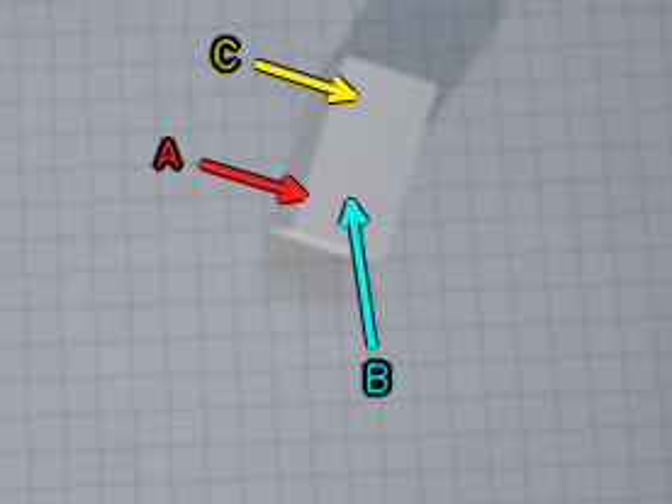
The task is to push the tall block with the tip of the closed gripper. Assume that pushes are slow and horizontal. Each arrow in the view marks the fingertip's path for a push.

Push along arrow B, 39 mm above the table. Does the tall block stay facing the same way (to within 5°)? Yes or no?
Yes
